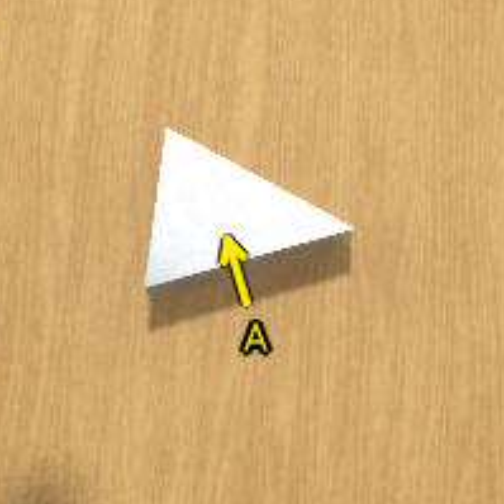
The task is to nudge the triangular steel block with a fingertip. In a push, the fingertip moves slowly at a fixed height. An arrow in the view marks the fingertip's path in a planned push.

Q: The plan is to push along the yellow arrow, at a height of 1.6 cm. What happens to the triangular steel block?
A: It slides along with almost no turn.
